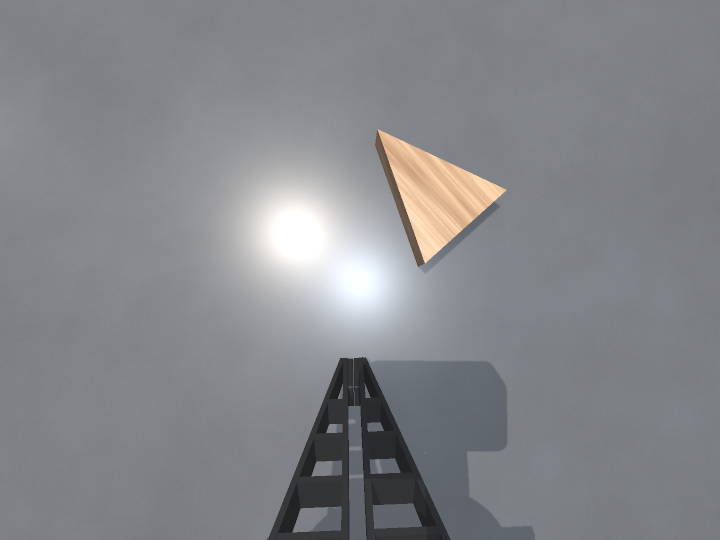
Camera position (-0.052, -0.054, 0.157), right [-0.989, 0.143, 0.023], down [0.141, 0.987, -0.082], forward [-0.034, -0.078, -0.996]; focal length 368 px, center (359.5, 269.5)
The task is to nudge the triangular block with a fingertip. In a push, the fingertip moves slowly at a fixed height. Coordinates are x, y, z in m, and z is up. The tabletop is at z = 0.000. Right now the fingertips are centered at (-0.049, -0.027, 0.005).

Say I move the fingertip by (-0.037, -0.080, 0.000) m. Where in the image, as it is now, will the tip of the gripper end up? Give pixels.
(413, 163)

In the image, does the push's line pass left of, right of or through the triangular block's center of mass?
Left of it

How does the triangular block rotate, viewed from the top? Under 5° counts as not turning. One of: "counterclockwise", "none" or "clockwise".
clockwise
